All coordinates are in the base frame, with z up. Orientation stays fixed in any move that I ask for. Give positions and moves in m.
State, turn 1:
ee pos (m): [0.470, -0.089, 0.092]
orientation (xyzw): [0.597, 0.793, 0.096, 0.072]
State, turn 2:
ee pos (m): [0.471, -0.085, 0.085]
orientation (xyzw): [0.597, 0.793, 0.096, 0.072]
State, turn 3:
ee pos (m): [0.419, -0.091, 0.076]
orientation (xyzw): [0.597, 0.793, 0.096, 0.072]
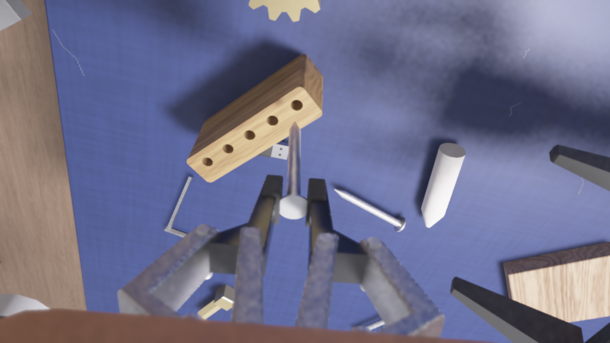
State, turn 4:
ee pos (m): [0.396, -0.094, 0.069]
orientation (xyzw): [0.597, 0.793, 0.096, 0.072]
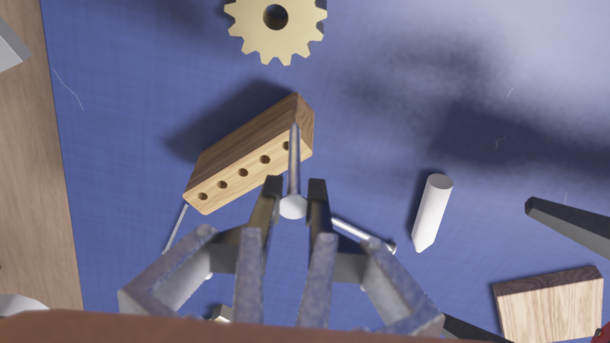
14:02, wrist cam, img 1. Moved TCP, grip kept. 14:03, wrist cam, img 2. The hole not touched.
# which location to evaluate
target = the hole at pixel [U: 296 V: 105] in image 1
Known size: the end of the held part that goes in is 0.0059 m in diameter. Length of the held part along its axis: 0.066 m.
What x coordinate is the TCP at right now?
0.396
